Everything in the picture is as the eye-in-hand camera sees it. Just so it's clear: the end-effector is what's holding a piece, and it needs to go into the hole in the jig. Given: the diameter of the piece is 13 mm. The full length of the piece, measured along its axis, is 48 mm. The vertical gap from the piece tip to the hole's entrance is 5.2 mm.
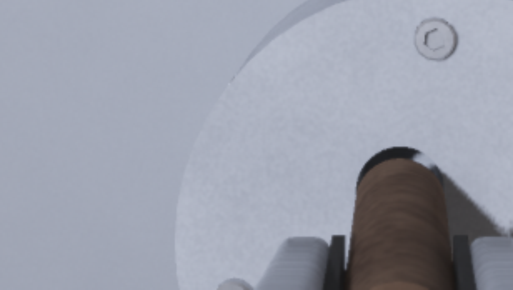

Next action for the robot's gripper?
It's lined up and straight, so guide it straight in.
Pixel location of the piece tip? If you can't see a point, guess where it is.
(400, 201)
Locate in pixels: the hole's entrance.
(400, 190)
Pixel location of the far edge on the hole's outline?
(400, 235)
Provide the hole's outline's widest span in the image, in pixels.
89 px
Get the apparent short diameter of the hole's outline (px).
88 px
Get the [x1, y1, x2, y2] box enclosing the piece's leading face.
[361, 162, 439, 240]
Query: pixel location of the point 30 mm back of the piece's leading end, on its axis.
(399, 281)
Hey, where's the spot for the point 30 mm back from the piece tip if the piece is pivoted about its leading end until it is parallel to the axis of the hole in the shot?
(400, 281)
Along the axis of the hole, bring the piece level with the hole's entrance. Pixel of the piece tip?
(400, 190)
